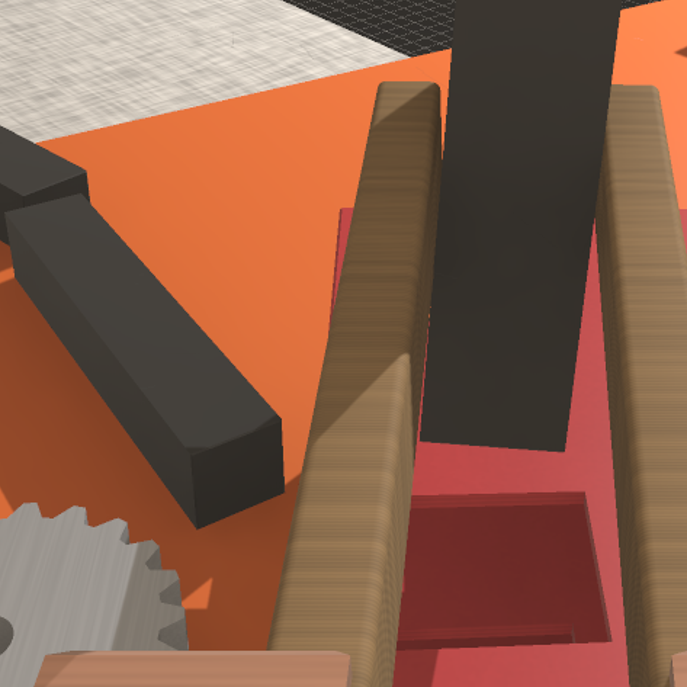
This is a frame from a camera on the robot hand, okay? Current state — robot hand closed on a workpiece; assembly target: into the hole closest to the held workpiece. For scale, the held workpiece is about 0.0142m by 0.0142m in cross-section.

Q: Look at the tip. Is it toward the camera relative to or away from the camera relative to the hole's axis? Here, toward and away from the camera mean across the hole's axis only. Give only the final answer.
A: Away

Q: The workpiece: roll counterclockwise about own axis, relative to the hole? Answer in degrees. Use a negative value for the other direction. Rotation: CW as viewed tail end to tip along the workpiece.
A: -4.7

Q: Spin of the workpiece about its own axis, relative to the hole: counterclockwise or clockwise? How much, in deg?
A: Clockwise, 4.7°

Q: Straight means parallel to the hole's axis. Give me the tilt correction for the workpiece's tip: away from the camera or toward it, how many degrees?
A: Away from the camera, 8.3°

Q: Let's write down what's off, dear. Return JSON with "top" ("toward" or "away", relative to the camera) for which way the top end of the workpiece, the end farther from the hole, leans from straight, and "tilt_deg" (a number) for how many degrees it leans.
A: {"top": "away", "tilt_deg": 8.3}

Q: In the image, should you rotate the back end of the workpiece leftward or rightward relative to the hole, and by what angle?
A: Leftward, 2.7°

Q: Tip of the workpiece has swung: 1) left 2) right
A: 1

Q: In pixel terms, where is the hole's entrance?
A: [495, 564]

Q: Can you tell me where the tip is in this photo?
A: [493, 411]

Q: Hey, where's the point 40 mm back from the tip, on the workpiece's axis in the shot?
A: [532, 30]

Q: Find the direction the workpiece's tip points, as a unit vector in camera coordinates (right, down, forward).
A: [-0.11, 0.94, 0.33]

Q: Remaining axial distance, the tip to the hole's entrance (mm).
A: 14.3 mm

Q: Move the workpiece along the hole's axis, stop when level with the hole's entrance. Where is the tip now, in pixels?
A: [487, 517]
